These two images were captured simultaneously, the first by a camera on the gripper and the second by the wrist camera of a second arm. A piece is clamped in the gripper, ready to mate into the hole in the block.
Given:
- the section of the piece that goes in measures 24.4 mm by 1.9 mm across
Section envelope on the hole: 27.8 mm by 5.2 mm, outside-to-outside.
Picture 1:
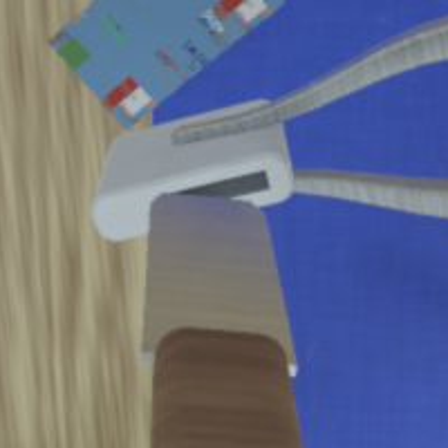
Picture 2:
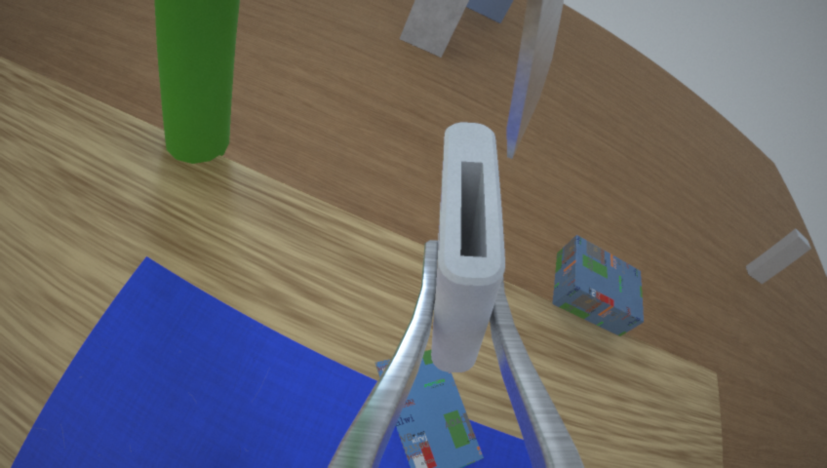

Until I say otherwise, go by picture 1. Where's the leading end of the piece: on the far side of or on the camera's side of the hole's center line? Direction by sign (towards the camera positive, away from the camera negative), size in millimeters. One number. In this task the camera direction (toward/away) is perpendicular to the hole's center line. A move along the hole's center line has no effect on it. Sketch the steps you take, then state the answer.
Picture 1: tip at (206, 198), hole at (212, 192)
Picture 2: tip at (524, 125), hole at (473, 204)
Let g be the gap along the axis, d the offset away from picture 1's camera, and s the offset to the right in picture 1
s ≈ -1.5 mm
In picture 1 it looks 1.4 mm out along the axis: 0.36 g + 0.93 d + 0.01 s = 1.4
In picture 2 it looks 15.6 mm out along the axis: 0.68 g + 0.13 d - 0.72 s = 15.6
Solving: g = 22.7 mm, d = -7.3 mm
So: 7.3
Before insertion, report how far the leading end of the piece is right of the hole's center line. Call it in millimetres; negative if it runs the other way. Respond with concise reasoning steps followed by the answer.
Tip at (206, 198), hole at (212, 192)
Gap along the axis ≈ 22.7 mm
Pushed straight in, it lands at (207, 164)
Its miss has a component of 6.2 px left
Scale that way ≈ 4.15 px/mm
Offset = 6.2 / 4.15 = 1.5 mm
So: -1.5
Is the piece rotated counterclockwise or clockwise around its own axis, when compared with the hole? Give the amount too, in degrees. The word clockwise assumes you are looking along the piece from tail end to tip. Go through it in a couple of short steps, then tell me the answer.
Across its tip, its midline runs from (161, 194) to (250, 202)
Matched to the hole, that would run from (163, 209) to (248, 187)
So it's rolled about 21° clockwise
So: Clockwise, 21°
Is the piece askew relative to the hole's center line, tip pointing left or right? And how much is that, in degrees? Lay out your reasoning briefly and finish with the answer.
Tip at (206, 198)
50 mm back along its center line: (214, 299)
If it were straight, that would be at (202, 301)
The difference has a component of 12.0 px right
At about 5.72 px/mm, that's 12.0 / 5.72 = 2.1 mm
Its tail end leans asin(2.1 / 50) = 2° that way, so its tip points left
So: Left, 2°
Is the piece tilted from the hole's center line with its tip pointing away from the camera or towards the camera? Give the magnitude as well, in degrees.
0°
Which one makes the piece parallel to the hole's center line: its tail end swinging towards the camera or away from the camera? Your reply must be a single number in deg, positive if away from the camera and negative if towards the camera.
0
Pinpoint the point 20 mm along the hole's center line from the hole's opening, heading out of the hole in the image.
(212, 223)
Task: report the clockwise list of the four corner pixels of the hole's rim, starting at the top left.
(155, 196), (265, 169), (270, 189), (161, 215)
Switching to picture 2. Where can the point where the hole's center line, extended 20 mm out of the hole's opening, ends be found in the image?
(483, 131)
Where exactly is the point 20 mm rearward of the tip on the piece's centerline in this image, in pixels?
(544, 26)
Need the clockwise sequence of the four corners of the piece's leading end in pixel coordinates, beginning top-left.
(535, 97), (539, 98), (512, 159), (507, 157)
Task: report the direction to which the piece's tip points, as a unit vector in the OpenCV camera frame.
[0.01, 0.59, 0.81]
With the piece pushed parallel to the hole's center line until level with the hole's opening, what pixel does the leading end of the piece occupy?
(506, 208)
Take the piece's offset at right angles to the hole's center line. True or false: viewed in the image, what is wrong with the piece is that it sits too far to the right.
True
